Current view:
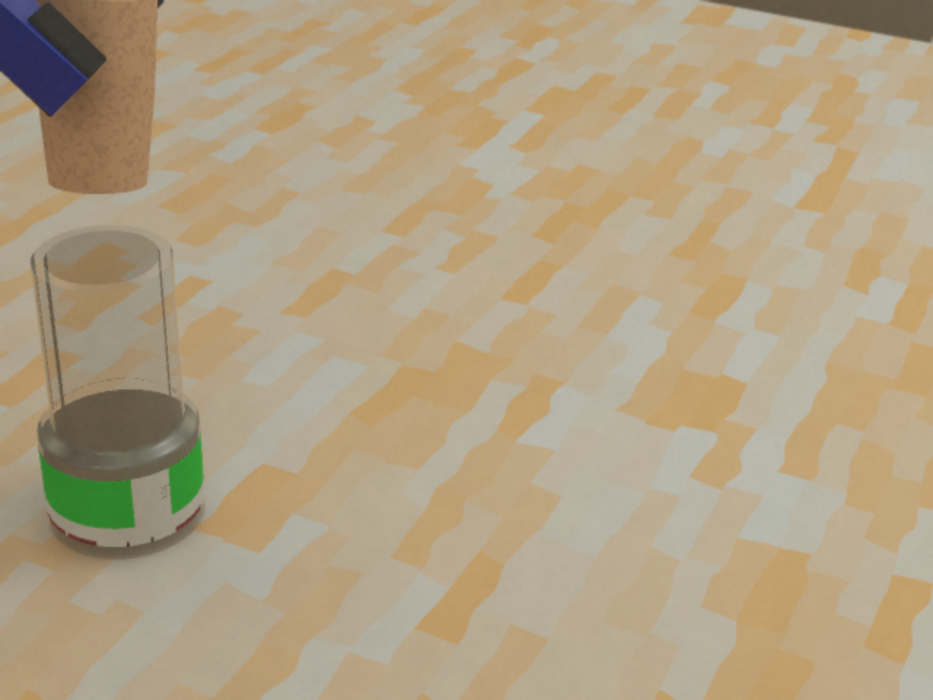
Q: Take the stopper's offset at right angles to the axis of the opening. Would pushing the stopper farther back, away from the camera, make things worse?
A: Yes
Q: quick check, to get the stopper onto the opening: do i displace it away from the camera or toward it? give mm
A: toward the camera, 6.6 mm
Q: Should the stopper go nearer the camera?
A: Yes
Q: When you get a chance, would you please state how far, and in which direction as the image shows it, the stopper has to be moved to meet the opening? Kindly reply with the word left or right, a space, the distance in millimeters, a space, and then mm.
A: left 0.7 mm
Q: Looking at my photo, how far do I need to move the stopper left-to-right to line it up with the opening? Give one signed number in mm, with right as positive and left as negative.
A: -0.7 mm
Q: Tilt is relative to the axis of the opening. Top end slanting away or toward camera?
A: away
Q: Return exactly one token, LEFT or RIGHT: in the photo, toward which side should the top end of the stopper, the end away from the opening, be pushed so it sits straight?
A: LEFT
